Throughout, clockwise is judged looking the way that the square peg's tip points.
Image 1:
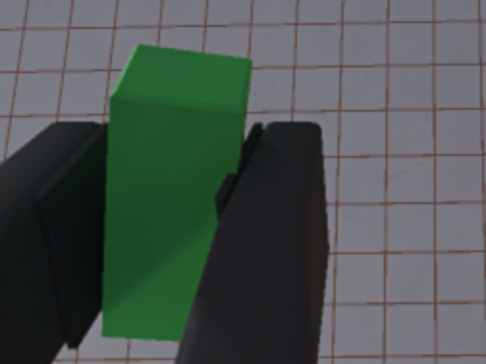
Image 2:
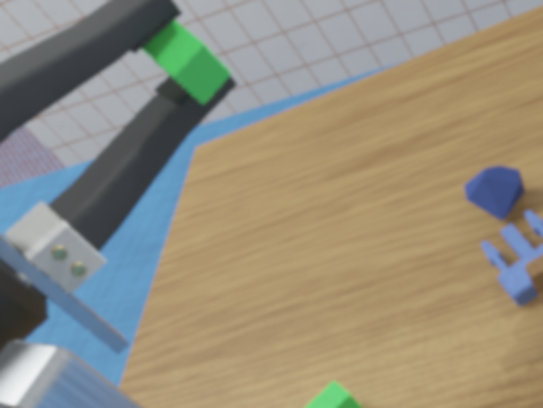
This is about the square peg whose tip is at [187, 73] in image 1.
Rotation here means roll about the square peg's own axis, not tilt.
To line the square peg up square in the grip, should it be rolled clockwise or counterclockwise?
Counterclockwise
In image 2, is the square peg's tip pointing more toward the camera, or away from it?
Toward
